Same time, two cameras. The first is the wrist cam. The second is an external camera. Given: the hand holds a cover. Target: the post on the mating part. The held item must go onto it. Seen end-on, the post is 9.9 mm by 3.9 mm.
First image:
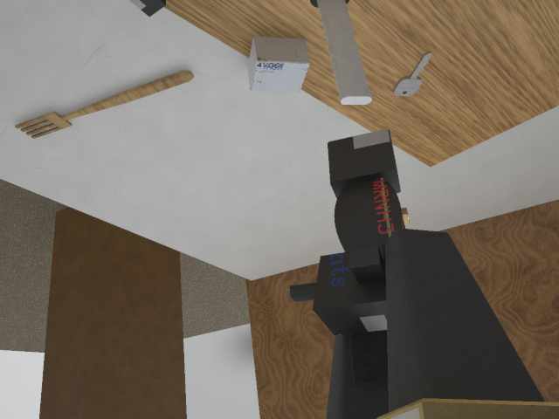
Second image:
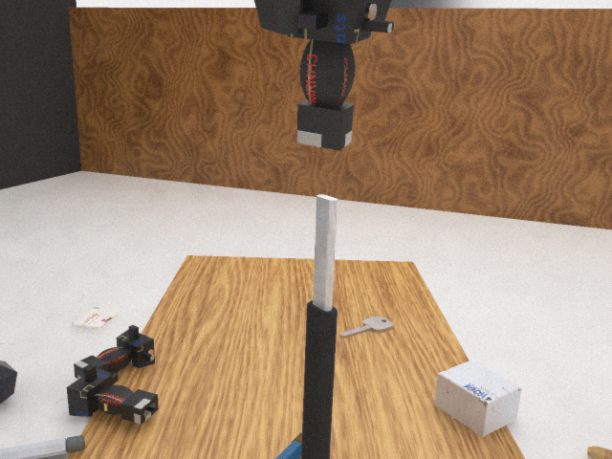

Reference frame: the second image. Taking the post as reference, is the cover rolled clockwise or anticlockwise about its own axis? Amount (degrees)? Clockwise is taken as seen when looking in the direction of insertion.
anticlockwise, 28 degrees
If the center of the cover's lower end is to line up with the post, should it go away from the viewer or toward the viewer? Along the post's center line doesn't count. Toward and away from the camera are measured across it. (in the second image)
away
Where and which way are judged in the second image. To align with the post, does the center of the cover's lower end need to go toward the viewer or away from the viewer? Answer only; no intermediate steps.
away
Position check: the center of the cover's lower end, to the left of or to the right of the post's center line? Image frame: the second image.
left
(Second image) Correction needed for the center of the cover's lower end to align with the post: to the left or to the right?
right
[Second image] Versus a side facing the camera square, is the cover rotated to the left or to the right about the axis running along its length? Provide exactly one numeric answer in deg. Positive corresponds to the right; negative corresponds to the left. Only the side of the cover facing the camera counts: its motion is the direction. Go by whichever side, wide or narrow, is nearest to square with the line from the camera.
-23
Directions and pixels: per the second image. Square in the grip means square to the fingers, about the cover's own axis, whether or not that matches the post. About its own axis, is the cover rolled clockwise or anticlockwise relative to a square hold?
anticlockwise
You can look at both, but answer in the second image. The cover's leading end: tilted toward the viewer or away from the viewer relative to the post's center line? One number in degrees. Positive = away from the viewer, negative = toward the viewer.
11
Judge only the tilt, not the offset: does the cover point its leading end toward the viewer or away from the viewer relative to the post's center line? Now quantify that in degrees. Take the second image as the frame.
away, 11 degrees
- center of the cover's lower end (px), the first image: (360, 146)
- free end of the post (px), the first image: (356, 100)
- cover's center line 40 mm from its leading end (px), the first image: (378, 286)
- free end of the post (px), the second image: (327, 197)
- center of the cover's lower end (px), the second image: (323, 142)
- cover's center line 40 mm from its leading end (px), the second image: (330, 18)
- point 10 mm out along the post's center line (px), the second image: (328, 170)
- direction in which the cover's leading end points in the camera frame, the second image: [-0.03, 0.89, 0.46]
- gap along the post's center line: 21.0 mm
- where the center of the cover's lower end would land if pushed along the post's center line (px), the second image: (321, 202)
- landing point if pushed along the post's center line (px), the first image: (345, 85)
